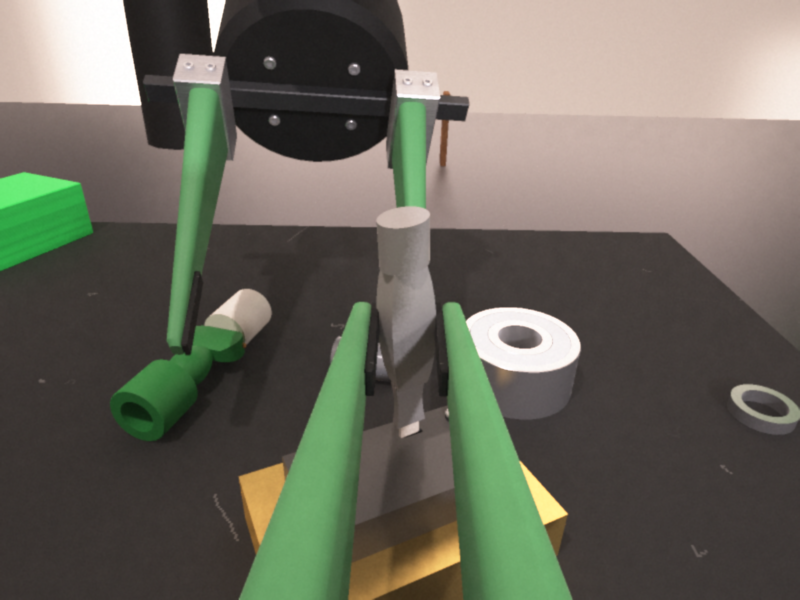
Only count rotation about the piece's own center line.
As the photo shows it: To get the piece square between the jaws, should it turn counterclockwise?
No
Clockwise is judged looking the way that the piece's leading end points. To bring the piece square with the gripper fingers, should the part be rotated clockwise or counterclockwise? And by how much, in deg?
Clockwise, 26.5°
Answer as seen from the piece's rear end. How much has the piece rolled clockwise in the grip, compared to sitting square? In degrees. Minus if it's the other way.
-26.5
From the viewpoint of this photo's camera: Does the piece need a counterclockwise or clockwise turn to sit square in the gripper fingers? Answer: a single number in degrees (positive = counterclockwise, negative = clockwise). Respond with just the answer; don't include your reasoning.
-26.5
